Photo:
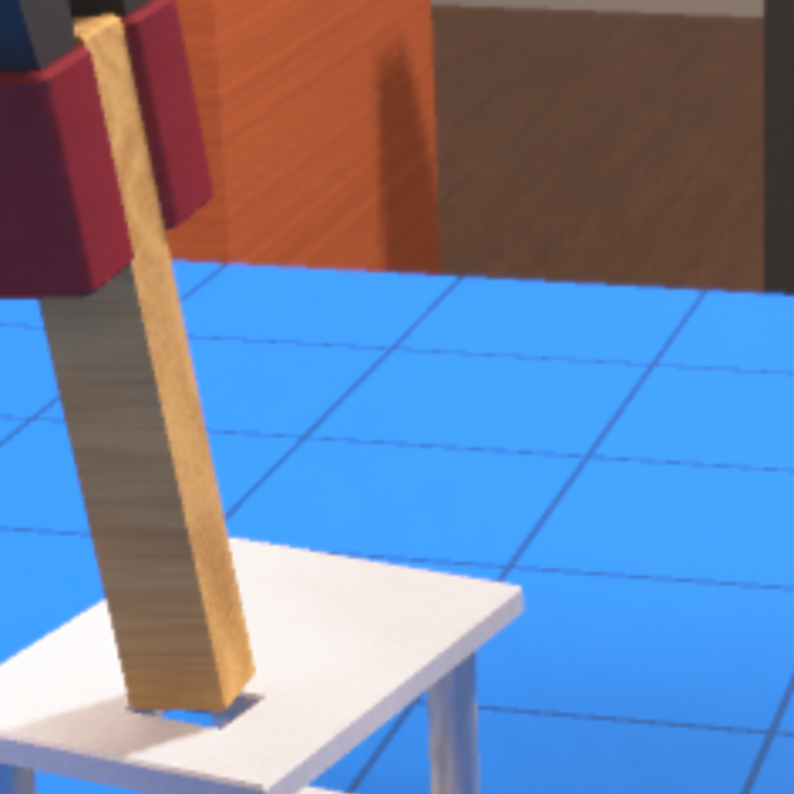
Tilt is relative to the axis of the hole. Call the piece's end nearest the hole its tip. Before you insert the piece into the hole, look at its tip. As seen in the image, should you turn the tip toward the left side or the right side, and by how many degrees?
The left side, 7.5 degrees
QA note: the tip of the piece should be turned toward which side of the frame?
Left
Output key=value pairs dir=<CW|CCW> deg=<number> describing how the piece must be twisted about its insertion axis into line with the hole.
dir=CW deg=7.7
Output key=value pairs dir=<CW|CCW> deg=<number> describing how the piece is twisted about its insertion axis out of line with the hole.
dir=CCW deg=7.7
